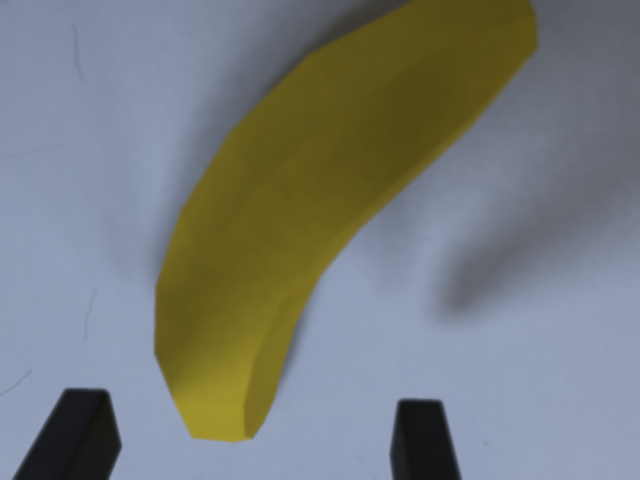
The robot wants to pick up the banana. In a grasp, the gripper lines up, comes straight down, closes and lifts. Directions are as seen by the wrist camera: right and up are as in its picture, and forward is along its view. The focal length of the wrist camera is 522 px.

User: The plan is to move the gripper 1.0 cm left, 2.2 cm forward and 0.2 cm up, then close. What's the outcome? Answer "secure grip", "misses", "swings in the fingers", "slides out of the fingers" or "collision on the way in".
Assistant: secure grip

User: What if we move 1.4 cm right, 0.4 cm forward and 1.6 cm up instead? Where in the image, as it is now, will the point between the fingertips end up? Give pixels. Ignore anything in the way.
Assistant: [333, 333]
